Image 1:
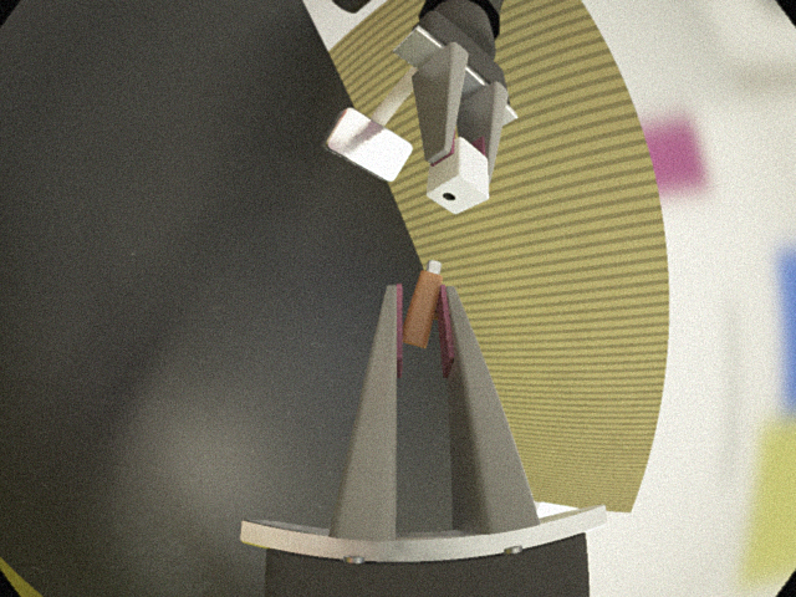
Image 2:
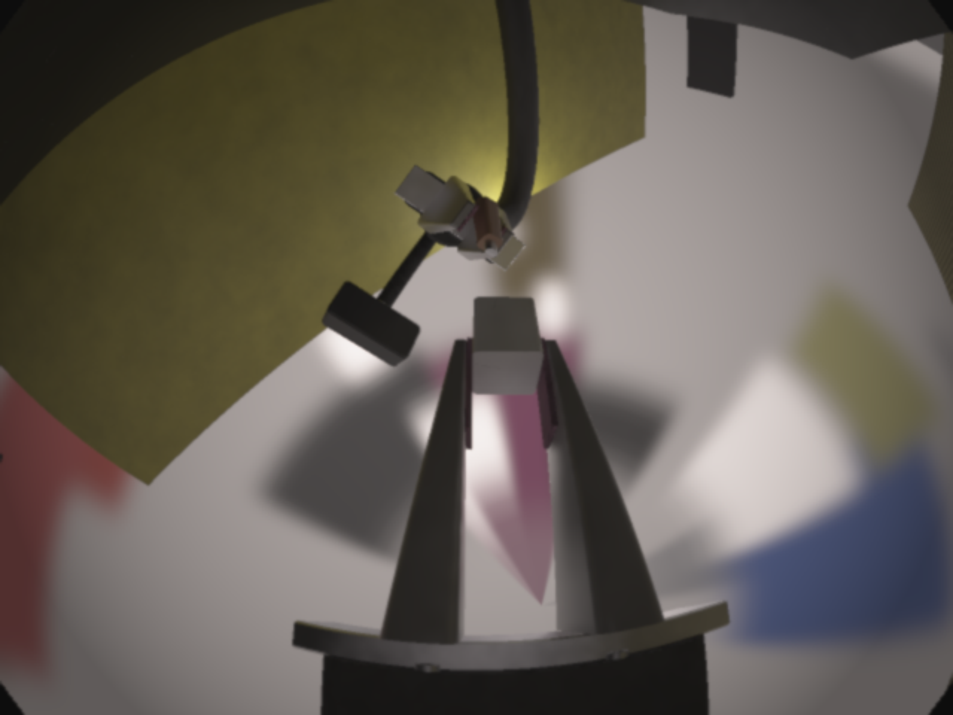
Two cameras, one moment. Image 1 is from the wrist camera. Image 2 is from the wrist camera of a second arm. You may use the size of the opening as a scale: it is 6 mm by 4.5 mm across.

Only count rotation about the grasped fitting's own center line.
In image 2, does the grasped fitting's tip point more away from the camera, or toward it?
toward
